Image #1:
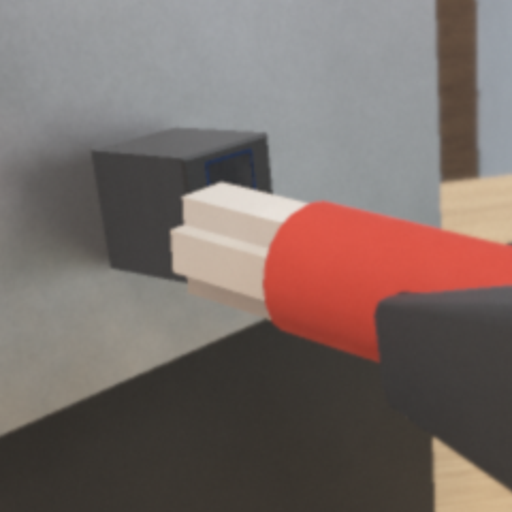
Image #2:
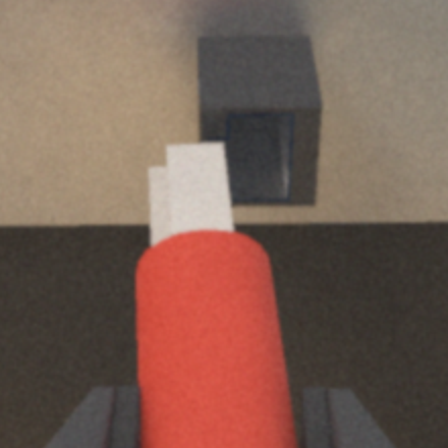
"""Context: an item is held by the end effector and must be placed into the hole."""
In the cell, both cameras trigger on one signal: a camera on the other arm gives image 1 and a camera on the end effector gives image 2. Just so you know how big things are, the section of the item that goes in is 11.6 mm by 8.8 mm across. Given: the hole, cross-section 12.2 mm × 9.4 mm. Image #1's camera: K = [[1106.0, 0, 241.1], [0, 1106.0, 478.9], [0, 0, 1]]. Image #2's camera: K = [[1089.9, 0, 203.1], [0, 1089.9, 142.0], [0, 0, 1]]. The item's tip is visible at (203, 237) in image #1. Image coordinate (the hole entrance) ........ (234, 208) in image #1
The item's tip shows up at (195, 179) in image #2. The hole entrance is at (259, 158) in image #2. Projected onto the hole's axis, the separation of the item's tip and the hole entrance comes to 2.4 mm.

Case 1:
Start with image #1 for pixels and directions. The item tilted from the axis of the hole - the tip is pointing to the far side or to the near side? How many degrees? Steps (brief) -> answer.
If it were straight, the item would be seen about 44° from end-on
It's seen about 49° from end-on
Its tail end leans 49 - 44 = 5° to the far side, so its tip points to the near side
=> near side, 5°
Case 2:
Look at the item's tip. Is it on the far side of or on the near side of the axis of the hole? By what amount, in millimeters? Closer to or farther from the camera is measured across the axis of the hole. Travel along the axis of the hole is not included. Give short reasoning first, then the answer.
Image #1: tip at (203, 237), hole at (234, 208)
Image #2: tip at (195, 179), hole at (259, 158)
Let g be the gap along the axis, d the offset away from image #1's camera, and s the offset downward in image #1
s ≈ 3.9 mm
In image #1 it looks -3.3 mm out along the axis: 0.71 g + 0.71 d - 0.01 s = -3.3
In image #2 it looks -7.9 mm across the axis (right is positive): 0.9 d - 0.43 s = -7.9
Solving: g = 2.3 mm, d = -6.9 mm
=> near side, 6.9 mm
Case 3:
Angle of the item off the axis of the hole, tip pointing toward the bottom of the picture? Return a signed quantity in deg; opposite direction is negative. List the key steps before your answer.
Tip at (203, 237)
20 mm back along its center line: (339, 276)
If it were straight, that would be at (332, 257)
The difference has a component of 18.3 px toward the bottom of the picture
At about 9.54 px/mm, that's 18.3 / 9.54 = 1.9 mm
Its tail end leans asin(1.9 / 20) = 5° that way, so its tip points toward the top of the picture
=> -5
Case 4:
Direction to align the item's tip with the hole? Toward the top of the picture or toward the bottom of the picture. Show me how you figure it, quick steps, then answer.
Tip at (203, 237), hole at (234, 208)
Gap along the axis ≈ 2.4 mm
Pushed straight in, it lands at (189, 235)
Its miss has a component of 32.8 px toward the bottom of the picture
Scale that way ≈ 8.45 px/mm
Offset = 32.8 / 8.45 = 3.9 mm
=> up
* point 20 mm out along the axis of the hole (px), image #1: (360, 224)
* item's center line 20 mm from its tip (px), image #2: (206, 306)
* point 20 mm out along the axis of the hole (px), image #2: (268, 265)
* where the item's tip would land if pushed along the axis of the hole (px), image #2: (194, 168)
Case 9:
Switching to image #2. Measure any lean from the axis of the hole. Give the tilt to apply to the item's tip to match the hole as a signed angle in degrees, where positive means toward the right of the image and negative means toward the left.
+3°
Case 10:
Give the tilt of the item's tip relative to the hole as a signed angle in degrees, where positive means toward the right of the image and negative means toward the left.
-3°
